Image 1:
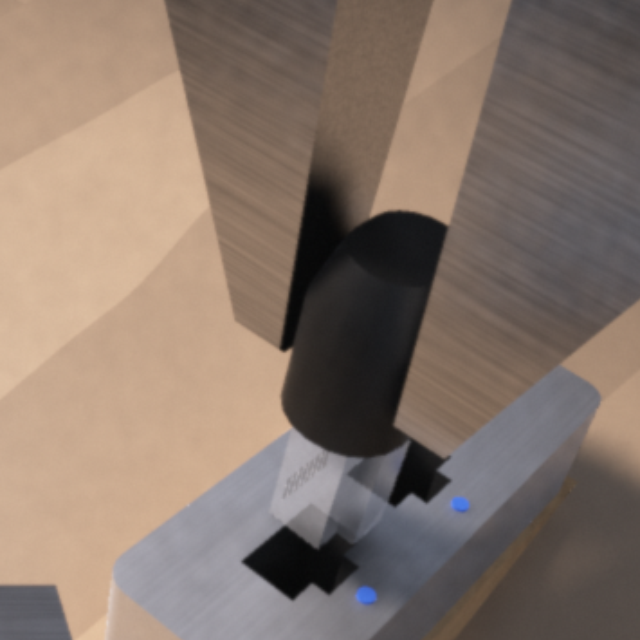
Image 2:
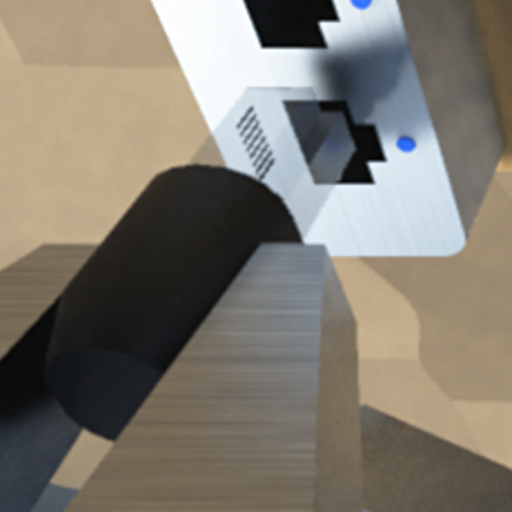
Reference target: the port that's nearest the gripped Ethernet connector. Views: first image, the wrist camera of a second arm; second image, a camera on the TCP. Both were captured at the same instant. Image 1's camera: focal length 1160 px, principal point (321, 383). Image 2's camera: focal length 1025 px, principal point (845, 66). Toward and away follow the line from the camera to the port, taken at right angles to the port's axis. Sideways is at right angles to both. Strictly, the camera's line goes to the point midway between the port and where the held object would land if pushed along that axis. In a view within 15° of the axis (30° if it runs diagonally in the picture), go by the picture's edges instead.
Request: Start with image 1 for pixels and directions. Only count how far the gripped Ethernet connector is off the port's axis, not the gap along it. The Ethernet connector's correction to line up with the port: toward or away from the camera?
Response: Toward
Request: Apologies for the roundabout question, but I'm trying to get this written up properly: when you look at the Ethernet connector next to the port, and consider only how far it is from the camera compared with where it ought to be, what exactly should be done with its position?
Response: Move it closer to the camera
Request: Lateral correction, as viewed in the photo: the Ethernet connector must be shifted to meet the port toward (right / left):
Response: Left
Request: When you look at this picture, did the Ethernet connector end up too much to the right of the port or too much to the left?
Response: right
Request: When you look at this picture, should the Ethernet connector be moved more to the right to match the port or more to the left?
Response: left
